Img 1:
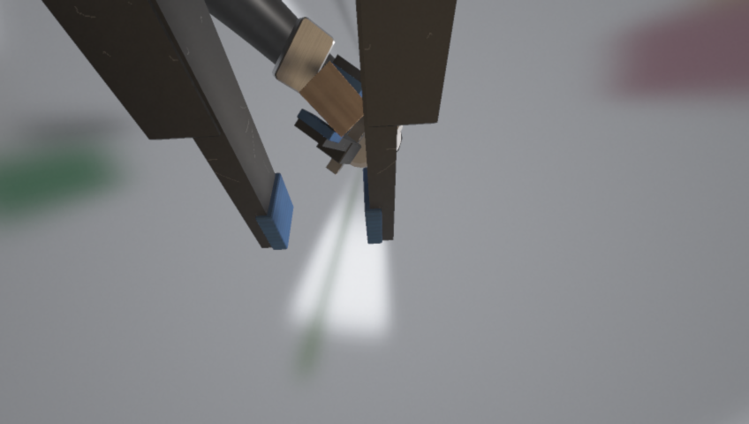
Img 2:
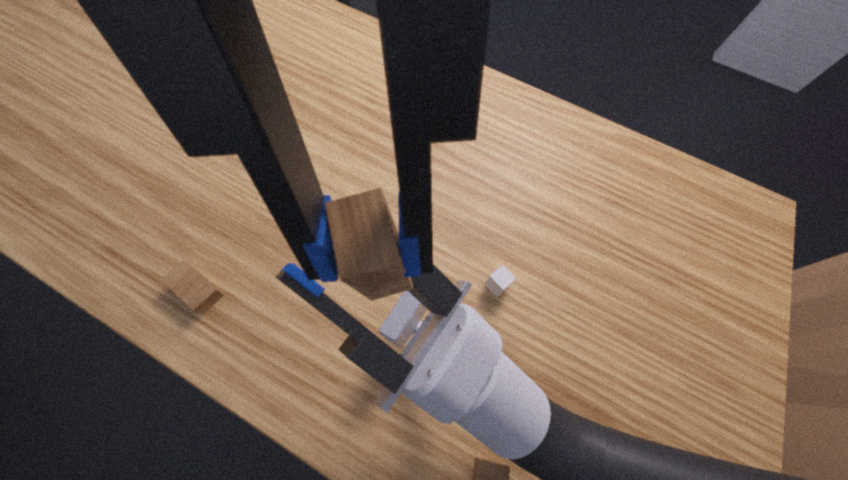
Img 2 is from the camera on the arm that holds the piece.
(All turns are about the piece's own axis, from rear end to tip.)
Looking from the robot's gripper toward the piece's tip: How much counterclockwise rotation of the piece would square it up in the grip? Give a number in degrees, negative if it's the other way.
-12
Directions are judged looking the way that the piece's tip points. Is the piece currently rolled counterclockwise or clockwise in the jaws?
counterclockwise
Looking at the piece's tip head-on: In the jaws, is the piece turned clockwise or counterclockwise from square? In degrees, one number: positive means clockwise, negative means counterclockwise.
12
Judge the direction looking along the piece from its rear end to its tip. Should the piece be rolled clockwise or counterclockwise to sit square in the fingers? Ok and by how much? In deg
clockwise, 12 degrees
